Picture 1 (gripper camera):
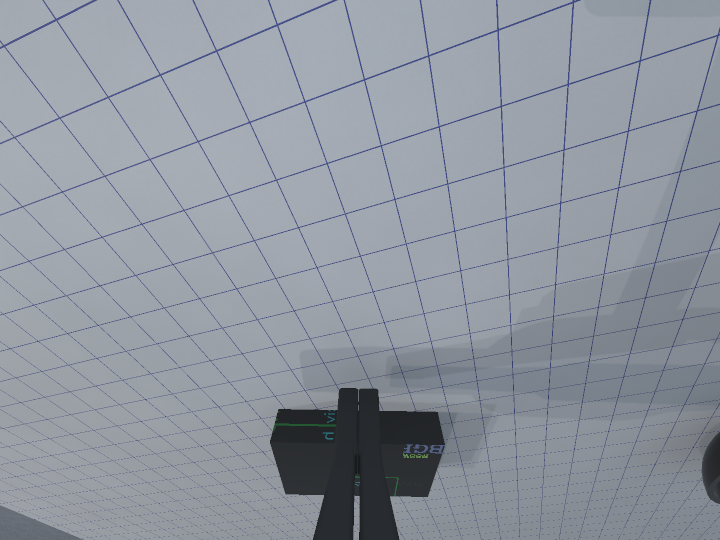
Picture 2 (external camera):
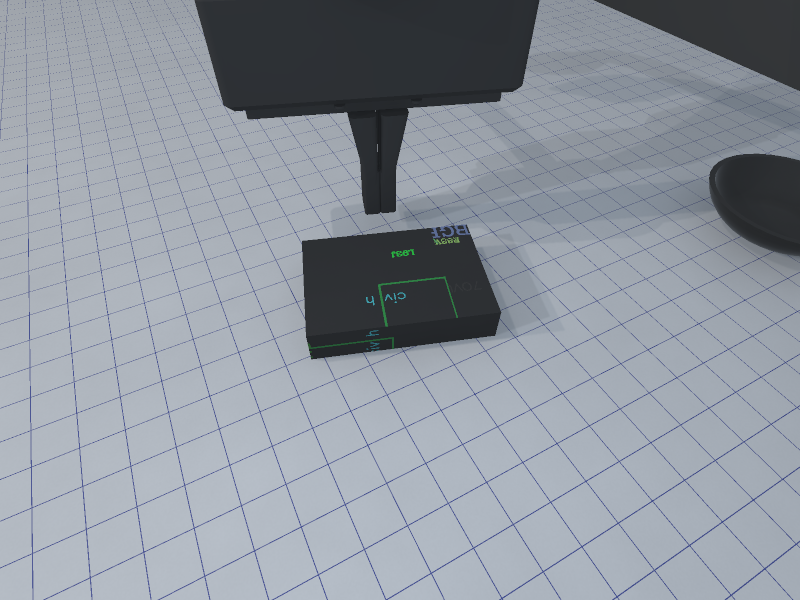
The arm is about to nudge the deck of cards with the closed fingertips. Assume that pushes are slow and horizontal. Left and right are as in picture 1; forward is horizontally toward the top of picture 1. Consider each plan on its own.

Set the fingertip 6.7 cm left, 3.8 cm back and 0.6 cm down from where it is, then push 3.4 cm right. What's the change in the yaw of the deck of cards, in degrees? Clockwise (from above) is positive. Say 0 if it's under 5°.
7

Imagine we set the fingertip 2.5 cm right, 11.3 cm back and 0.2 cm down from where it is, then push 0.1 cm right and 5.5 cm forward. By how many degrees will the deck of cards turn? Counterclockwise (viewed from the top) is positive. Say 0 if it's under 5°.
33

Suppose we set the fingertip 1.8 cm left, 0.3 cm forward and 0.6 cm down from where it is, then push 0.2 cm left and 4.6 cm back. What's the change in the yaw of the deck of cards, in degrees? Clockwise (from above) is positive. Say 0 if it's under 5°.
-15

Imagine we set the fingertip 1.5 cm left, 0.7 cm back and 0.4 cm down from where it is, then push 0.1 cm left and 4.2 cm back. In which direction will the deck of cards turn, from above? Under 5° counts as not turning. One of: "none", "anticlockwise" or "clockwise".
anticlockwise

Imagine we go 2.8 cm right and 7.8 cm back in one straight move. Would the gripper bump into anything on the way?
Yes.

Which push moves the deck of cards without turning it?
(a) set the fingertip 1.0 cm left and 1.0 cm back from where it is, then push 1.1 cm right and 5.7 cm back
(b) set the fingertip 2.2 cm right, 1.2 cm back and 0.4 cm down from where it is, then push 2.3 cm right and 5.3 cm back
(a)
